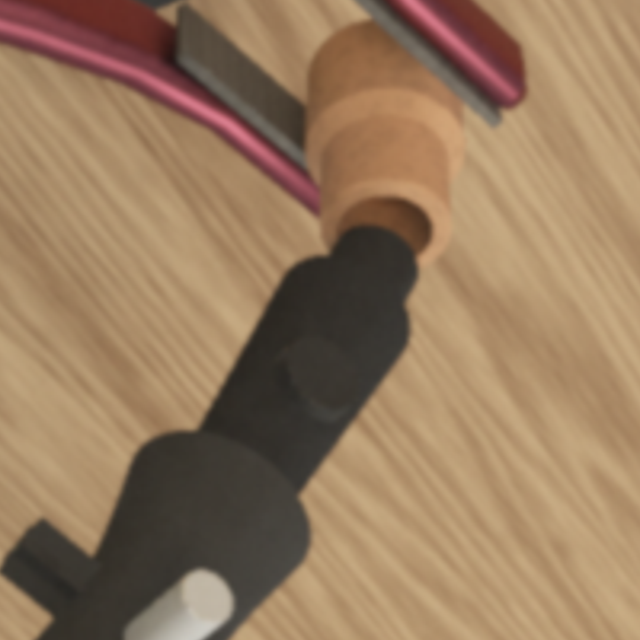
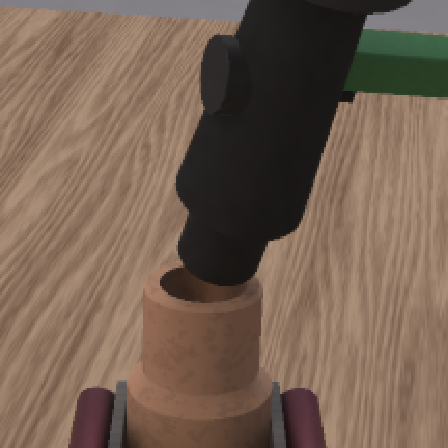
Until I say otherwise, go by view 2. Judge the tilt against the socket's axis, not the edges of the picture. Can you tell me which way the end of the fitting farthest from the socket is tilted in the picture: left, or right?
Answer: Right
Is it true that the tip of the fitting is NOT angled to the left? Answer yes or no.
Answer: no
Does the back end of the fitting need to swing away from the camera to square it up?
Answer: Yes
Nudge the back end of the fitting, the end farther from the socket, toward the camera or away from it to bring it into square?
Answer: Away from it
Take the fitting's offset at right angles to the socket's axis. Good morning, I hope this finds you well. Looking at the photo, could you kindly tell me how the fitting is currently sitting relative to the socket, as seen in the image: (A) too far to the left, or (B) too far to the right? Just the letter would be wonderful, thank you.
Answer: B
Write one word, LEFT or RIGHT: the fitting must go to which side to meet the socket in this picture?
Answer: LEFT
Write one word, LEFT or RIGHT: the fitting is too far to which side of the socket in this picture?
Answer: RIGHT
